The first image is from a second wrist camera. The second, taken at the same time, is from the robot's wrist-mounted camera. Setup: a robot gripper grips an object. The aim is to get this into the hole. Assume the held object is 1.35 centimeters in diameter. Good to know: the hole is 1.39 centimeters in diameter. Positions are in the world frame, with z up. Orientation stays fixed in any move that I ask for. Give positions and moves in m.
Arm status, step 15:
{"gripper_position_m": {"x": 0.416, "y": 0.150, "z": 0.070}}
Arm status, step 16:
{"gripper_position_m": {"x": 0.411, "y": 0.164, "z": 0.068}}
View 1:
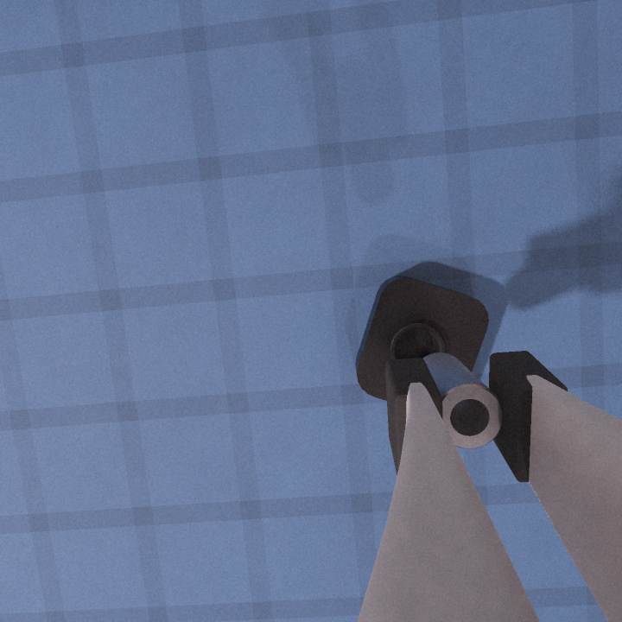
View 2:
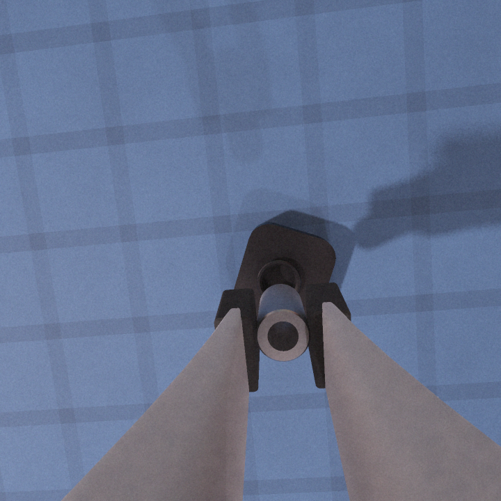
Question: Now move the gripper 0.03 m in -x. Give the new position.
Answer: {"x": 0.381, "y": 0.164, "z": 0.068}
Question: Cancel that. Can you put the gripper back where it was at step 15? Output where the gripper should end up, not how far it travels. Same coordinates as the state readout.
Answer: {"x": 0.416, "y": 0.150, "z": 0.070}
